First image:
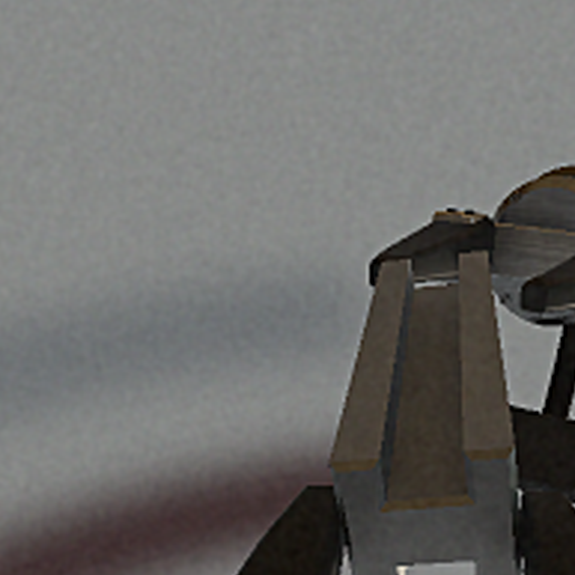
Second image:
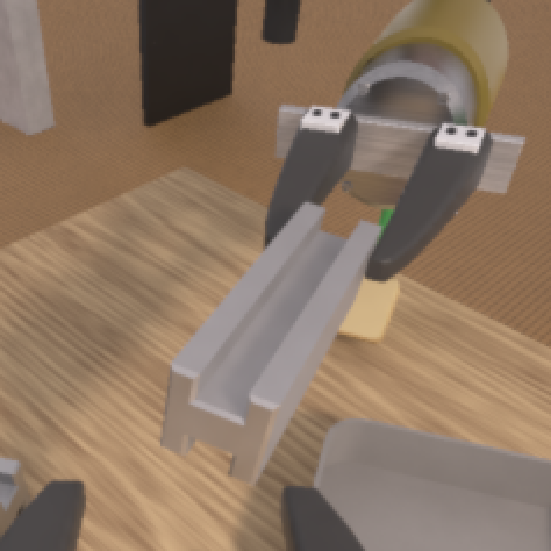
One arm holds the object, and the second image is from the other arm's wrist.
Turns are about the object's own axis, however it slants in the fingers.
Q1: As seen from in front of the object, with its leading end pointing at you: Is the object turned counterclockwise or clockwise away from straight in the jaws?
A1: clockwise
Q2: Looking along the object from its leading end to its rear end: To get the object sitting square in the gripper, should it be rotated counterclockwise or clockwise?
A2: counterclockwise
